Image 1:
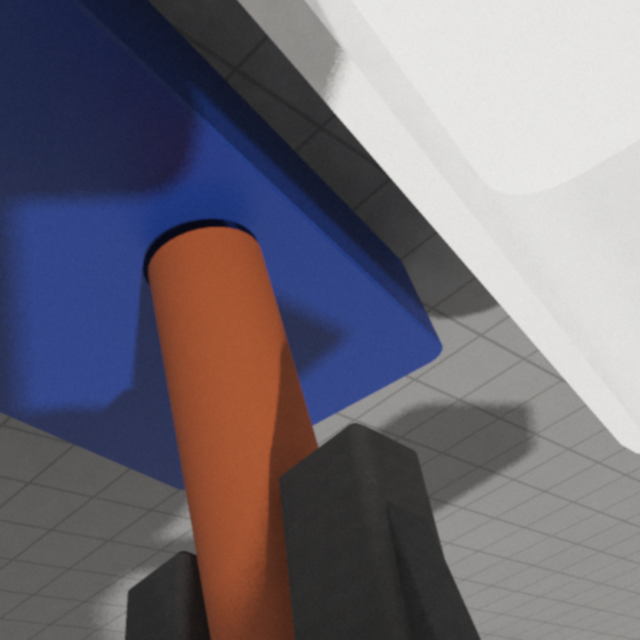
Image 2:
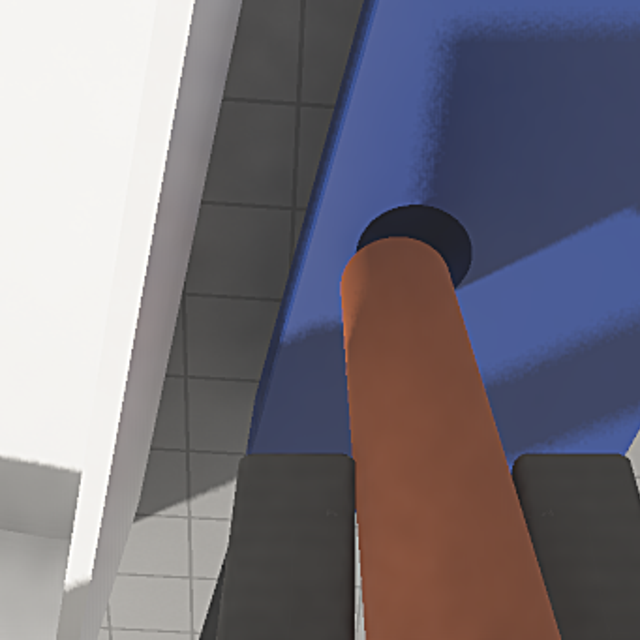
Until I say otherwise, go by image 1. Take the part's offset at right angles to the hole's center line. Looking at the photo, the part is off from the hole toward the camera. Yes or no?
Yes
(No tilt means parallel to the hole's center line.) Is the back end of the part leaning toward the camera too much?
No
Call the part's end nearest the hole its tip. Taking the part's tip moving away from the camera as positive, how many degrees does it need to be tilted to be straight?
4°
